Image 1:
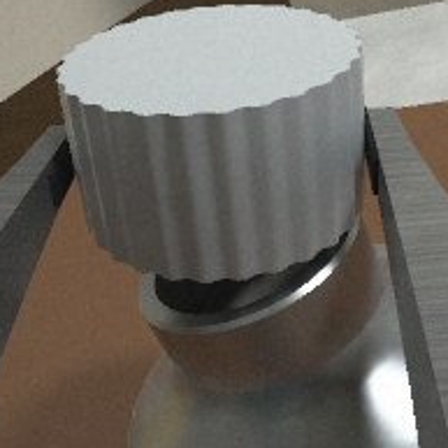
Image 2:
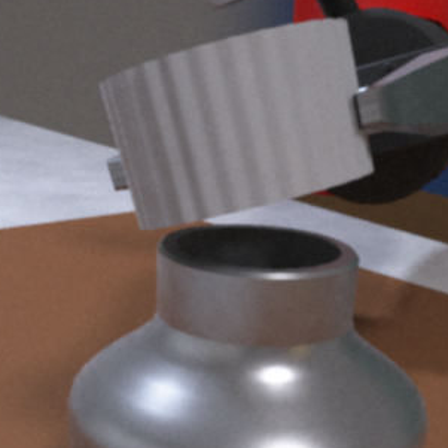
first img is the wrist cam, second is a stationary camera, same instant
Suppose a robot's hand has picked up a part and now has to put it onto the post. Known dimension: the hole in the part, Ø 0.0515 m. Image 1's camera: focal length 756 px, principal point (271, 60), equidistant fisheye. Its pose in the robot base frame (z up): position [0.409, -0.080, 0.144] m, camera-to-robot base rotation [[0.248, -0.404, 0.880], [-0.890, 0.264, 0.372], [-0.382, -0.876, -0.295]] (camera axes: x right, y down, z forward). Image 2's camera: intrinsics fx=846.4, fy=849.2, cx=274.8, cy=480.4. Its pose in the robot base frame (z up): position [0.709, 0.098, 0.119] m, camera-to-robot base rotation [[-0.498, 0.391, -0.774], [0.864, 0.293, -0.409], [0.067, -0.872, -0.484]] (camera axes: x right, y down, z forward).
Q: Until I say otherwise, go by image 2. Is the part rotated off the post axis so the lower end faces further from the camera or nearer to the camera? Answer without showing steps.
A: nearer

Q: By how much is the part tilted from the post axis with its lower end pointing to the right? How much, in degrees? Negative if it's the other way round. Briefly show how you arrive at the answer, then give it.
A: Lower end at (255, 199)
30 mm back along its center line: (224, 62)
If it were straight, that would be at (263, 58)
The difference has a component of 39.3 px to the left
At about 4.48 px/mm, that's 39.3 / 4.48 = 8.8 mm
Its upper end leans asin(8.8 / 30) = 17° that way, so its lower end points to the right
Final answer: 17
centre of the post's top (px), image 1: (243, 247)
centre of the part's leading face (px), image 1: (224, 196)
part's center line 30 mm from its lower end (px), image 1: (209, 58)
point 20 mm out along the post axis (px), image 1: (202, 167)
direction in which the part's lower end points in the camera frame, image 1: [0.07, 0.93, 0.36]
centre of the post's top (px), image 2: (259, 246)
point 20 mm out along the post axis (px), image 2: (263, 160)
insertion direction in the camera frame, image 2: [-0.07, 0.87, 0.48]
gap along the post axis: 11.5 mm
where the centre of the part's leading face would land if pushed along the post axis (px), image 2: (253, 247)
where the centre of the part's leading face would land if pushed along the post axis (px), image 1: (247, 240)

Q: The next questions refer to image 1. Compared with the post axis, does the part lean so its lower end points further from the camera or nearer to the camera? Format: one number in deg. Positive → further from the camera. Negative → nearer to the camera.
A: 8

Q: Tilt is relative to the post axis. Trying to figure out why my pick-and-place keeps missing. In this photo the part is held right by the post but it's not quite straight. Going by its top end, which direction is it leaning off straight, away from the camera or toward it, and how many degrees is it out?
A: Toward the camera, 8°

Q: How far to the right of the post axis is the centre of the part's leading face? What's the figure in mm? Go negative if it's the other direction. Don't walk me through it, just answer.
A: 1.4
